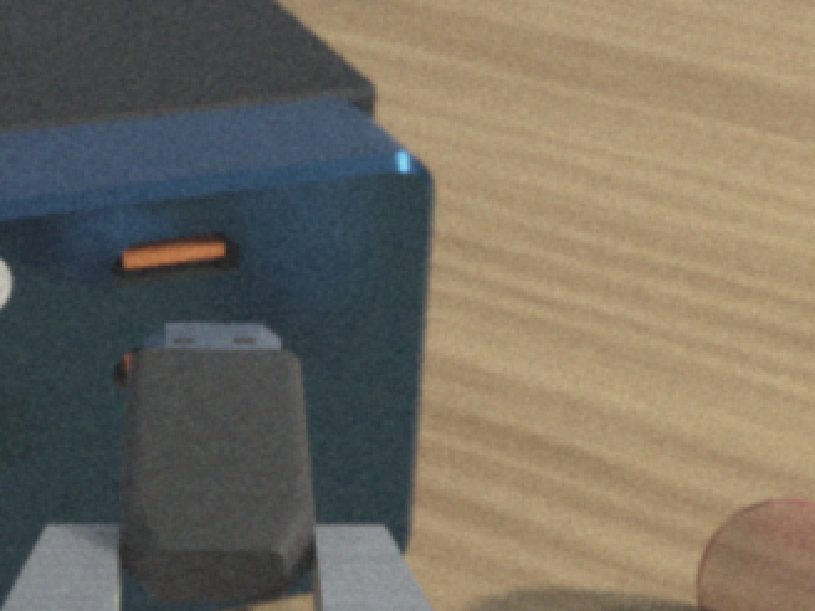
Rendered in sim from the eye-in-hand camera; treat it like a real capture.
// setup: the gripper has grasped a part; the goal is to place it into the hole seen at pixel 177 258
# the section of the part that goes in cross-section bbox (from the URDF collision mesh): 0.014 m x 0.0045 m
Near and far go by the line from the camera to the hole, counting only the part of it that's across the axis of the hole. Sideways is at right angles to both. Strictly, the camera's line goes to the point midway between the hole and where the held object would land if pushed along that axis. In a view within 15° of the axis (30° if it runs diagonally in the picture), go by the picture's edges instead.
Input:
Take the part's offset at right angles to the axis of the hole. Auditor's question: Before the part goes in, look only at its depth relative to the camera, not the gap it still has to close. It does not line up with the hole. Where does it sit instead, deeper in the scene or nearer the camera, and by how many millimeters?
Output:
Deeper in the scene, 3.8 mm
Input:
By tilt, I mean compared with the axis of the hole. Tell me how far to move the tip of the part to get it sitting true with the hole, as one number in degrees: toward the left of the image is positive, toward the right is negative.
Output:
16°
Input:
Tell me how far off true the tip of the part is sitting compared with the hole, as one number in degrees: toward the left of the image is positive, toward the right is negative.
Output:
-16°
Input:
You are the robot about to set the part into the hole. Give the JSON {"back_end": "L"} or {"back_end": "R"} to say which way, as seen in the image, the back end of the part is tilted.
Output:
{"back_end": "L"}
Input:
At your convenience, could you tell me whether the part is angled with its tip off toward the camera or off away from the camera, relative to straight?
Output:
Away
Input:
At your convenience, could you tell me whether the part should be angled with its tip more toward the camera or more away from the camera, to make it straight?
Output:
Toward
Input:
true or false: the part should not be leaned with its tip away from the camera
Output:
true
